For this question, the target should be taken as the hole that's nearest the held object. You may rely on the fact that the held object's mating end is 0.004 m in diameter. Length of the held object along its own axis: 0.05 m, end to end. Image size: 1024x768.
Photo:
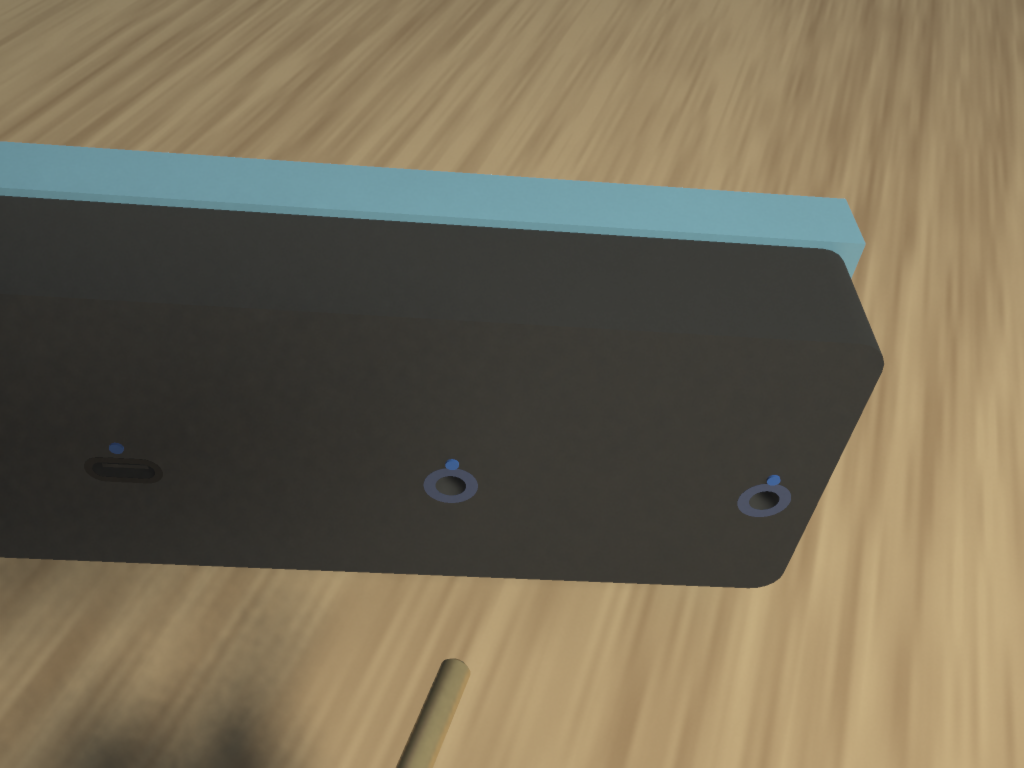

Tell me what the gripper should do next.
Swing the held object's back end 17.7° right and 8.0° away from the camera, pivoting on its tip. Shift the held object 2 mm left and 1 mm away from the camera. Then push it straight in.
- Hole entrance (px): (450, 485)
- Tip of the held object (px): (457, 665)
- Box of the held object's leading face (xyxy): [447, 658, 467, 673]
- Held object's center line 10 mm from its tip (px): (429, 731)
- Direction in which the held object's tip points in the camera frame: [0.29, -0.56, 0.78]
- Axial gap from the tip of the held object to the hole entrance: 31 mm
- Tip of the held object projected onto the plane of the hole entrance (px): (463, 480)
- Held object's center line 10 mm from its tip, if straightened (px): (454, 741)
